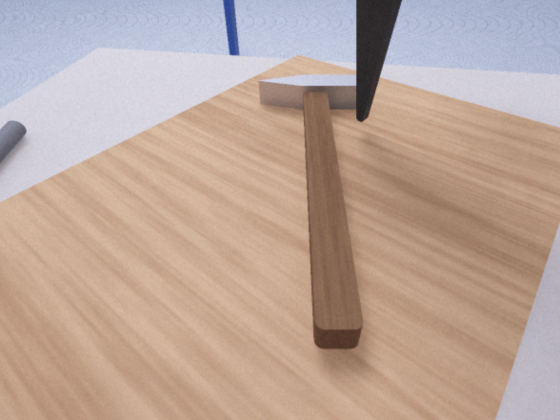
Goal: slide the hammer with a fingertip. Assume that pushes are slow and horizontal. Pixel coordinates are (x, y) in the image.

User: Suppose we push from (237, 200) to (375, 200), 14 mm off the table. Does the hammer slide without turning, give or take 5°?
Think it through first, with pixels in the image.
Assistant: In the image, it goes mostly right.
The center of mass is at (318, 101).
The push's line passes below the center of mass.
Pushing right, below the center of mass, turns it counterclockwise.
Answer: No
